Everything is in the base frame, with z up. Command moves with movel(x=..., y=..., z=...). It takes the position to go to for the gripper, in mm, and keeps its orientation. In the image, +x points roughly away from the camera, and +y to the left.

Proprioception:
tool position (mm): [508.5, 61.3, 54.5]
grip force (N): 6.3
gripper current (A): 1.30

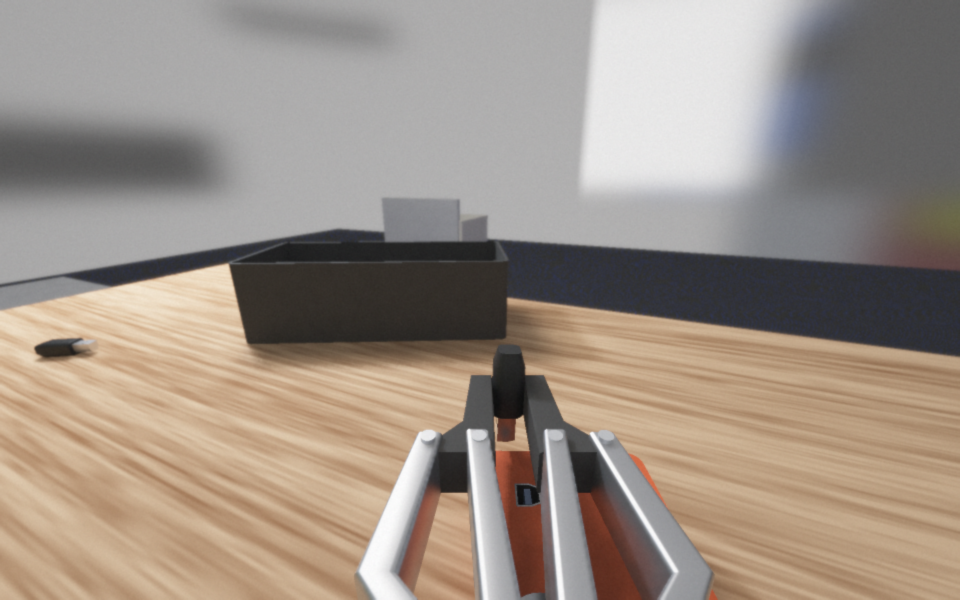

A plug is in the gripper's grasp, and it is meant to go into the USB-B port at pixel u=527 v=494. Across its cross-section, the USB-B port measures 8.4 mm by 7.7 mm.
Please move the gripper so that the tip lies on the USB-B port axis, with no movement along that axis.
movel(x=486.1, y=51.6, z=54.5)

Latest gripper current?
1.30 A

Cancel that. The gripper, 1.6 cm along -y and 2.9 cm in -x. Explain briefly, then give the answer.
Now at [508.5, 61.3, 54.5]
Move by [-29.0, -16.0, 0.0]
x: 508.5 - 29.0 = 479.5
y: 61.3 - 16.0 = 45.3
z: 54.5 + 0.0 = 54.5
Answer: movel(x=479.5, y=45.3, z=54.5)
